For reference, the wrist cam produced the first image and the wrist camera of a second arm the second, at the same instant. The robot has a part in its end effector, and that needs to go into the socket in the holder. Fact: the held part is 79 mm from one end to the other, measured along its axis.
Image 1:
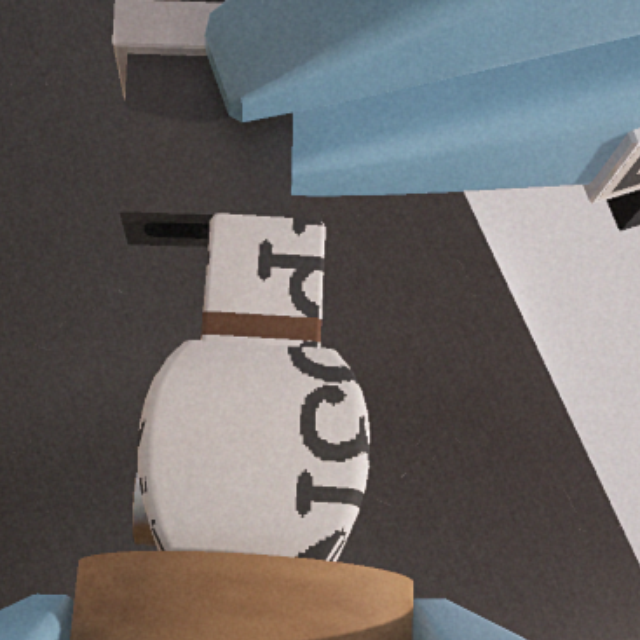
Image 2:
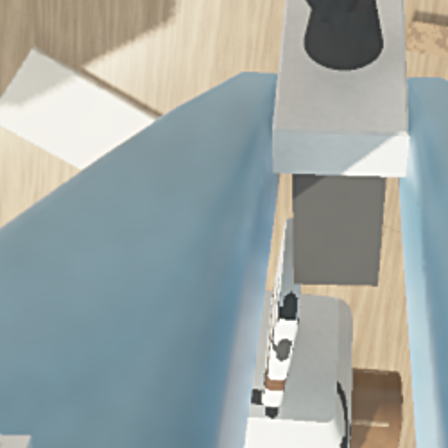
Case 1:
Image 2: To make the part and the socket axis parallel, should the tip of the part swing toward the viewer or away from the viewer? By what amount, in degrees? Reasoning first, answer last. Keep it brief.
Tip at [292, 267]
30 mm back along its center line: [266, 400]
If it were straight, that would be at [294, 409]
The difference has a component of 9.3 px away from the viewer
At about 8.02 px/mm, that's 9.3 / 8.02 = 1.2 mm
Its back end leans asin(1.2 / 30) = 2° that way, so its tip points toward the viewer
Answer: 2° away
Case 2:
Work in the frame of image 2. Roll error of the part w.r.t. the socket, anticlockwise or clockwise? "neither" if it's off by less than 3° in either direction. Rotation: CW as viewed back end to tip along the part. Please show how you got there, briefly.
Across its tip, its midline runs from [282, 266] to [302, 268]
Matched to the socket, that would run from [282, 266] to [302, 268]
So it's rolled about 0°
Answer: neither
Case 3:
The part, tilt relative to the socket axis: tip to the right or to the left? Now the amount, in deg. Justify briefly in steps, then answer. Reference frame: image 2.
Tip at [292, 267]
30 mm back along its center line: [266, 400]
If it were straight, that would be at [294, 409]
The difference has a component of 28.5 px to the left
At about 8.22 px/mm, that's 28.5 / 8.22 = 3.5 mm
Its back end leans asin(3.5 / 30) = 7° that way, so its tip points to the right
Answer: 7° right
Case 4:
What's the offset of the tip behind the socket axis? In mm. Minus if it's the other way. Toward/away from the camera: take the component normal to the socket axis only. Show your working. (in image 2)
Image 2: tip at [292, 267], socket at [338, 208]
Image 1: tip at [268, 221], socket at [206, 231]
Let g be the gap along the axis, d the offset away from image 2's camera, and s the offset to the right in image 2
s ≈ -4.8 mm
In image 2 it looks 6.0 mm out along the axis: 0.6 g - 0.8 d - 0.03 s = 6.0
In image 1 it looks -1.4 mm out along the axis: 0.91 g + 0.01 d + 0.42 s = -1.4
Solving: g = 0.8 mm, d = -6.8 mm
Answer: -6.8
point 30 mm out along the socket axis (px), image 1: [196, 491]
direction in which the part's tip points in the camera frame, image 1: [0.06, -0.96, 0.28]
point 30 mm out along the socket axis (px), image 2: [333, 354]
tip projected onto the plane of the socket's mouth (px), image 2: [292, 262]
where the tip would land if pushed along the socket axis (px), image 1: [268, 215]
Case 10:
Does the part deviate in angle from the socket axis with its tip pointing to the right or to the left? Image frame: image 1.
right
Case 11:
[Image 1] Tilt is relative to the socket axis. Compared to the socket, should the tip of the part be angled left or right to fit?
Left.
